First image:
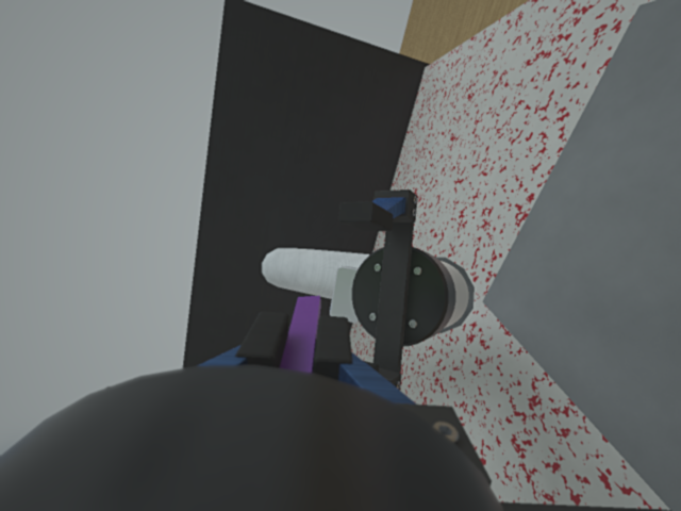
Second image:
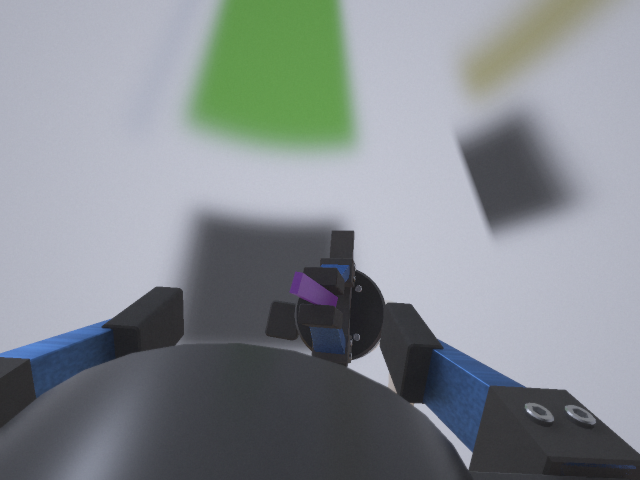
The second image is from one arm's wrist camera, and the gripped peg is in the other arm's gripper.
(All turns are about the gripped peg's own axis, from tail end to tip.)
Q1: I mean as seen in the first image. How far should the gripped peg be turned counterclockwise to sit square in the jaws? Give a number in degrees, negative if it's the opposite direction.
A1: -10

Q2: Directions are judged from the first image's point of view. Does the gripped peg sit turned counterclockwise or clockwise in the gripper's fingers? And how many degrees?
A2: 10 degrees counterclockwise

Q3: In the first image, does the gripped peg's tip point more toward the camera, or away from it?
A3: away

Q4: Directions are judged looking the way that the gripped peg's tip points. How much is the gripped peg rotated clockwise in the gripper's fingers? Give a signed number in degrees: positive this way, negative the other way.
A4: -10
